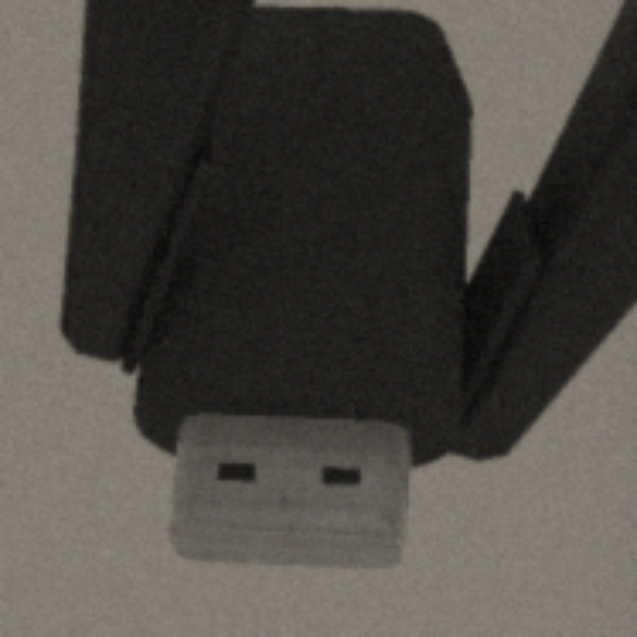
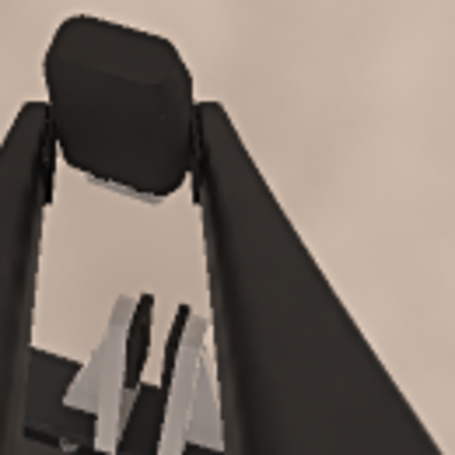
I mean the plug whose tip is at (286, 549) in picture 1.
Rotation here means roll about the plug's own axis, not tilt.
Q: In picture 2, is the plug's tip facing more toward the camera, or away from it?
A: away
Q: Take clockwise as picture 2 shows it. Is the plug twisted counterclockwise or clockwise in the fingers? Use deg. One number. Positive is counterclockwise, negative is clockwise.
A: -22
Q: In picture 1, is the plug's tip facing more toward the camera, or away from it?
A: toward
